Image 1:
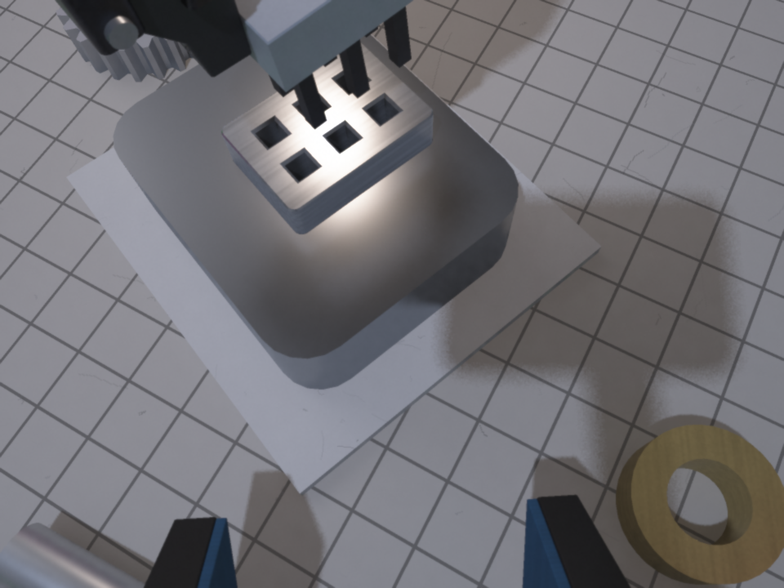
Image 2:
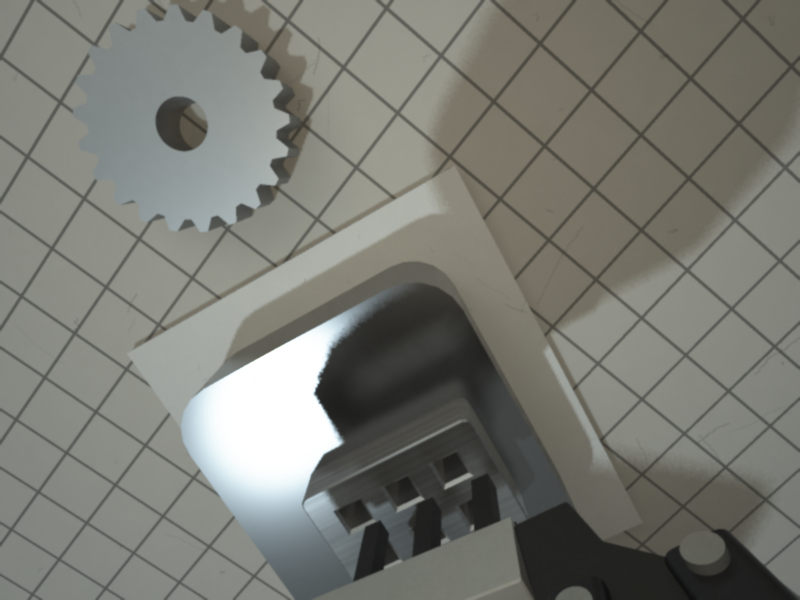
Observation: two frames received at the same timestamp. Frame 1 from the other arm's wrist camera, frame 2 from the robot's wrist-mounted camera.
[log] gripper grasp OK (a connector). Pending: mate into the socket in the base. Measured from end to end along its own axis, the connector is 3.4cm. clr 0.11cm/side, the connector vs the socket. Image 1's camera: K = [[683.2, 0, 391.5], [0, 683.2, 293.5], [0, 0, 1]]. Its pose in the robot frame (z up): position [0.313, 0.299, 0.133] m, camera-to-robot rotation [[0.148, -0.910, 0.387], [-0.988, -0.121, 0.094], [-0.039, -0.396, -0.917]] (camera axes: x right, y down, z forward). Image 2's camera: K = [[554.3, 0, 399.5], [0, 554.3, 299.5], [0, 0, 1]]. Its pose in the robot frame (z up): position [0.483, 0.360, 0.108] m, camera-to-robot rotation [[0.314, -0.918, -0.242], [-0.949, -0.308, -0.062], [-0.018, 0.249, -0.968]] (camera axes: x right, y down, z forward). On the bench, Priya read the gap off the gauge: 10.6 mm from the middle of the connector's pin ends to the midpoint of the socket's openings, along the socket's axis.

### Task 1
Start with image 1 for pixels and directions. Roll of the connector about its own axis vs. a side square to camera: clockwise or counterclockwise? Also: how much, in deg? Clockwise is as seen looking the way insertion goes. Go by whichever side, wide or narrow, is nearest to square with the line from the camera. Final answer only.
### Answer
Counterclockwise, 26 deg
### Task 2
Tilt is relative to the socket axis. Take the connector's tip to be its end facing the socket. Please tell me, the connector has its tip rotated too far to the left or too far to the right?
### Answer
Too far to the right.
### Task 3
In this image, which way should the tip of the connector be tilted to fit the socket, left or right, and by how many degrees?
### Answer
Left, 4 degrees
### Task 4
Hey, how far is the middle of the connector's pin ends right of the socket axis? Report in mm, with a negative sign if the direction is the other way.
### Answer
5.4
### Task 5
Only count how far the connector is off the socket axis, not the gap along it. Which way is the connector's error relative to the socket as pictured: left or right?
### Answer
Right
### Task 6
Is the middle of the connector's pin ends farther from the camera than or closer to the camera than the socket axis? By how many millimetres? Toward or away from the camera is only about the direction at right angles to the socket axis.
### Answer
Farther, 3.9 mm
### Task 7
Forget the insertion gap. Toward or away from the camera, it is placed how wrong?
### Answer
Too far away from the camera
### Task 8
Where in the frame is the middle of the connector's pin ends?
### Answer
(342, 73)
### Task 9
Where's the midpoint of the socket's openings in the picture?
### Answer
(327, 120)
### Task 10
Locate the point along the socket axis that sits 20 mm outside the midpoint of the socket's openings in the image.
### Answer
(315, 61)
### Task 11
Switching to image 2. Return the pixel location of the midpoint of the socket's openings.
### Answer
(415, 514)
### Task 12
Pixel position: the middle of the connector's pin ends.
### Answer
(443, 530)
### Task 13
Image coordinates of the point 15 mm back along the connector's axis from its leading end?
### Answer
(442, 588)
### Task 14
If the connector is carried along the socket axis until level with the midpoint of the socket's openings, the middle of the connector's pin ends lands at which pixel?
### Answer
(440, 499)
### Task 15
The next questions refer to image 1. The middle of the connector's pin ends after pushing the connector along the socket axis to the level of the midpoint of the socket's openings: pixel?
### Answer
(347, 104)
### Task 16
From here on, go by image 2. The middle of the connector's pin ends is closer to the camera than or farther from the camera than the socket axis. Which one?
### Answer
Closer
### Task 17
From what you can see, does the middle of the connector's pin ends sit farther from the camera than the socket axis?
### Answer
No
